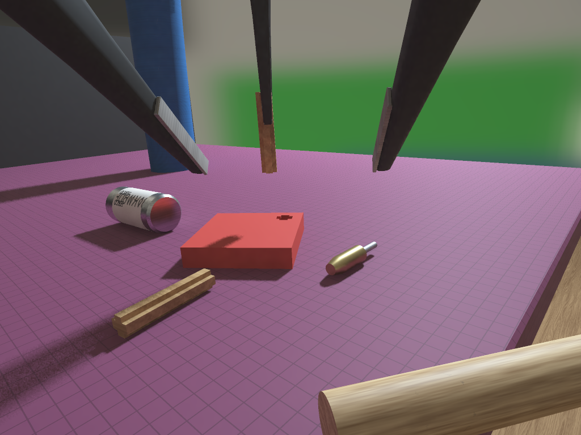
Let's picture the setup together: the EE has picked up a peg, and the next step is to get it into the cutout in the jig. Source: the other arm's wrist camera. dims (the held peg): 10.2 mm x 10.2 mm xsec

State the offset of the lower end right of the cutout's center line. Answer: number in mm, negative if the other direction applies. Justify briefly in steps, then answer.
Lower end at (269,171), cutout at (284,217)
Gap along the axis ≈ 34.5 mm
Pushed straight in, it lands at (272,218)
Its miss has a component of 11.4 px left
Scale that way ≈ 1.38 px/mm
Offset = 11.4 / 1.38 = 8.3 mm
So: -8.3
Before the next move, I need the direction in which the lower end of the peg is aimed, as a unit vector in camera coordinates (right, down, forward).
[0.05, 0.92, 0.38]
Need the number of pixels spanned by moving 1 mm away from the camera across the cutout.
0.4
